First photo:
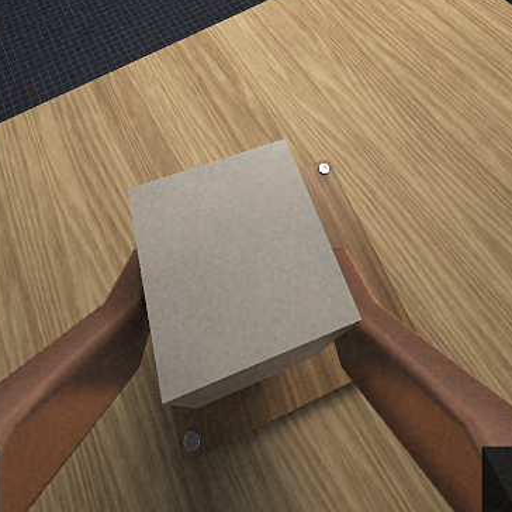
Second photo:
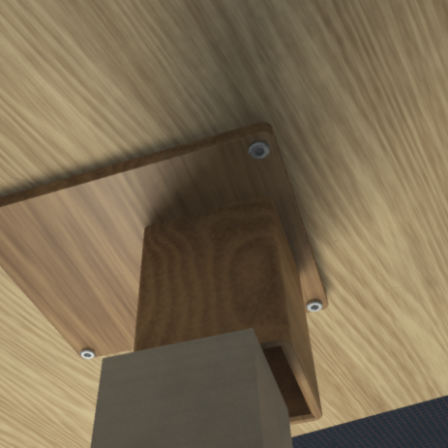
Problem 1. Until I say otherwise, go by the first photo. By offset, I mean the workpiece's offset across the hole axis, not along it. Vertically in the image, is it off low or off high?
Low

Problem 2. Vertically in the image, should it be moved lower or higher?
Higher

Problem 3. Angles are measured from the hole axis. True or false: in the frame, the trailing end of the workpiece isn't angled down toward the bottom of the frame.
False

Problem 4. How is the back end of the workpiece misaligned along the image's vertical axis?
Tilted down

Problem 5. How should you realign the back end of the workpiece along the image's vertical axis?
Tilt it up

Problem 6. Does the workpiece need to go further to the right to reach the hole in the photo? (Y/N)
N

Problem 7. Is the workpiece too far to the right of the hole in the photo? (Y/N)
Y

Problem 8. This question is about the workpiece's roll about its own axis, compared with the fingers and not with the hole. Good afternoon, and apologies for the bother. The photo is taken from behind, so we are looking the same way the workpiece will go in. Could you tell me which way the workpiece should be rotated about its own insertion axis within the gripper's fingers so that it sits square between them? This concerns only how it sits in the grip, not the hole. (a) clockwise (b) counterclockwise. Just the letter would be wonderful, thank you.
a

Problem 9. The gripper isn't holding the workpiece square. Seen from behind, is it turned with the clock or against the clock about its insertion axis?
It's turned against the clock.
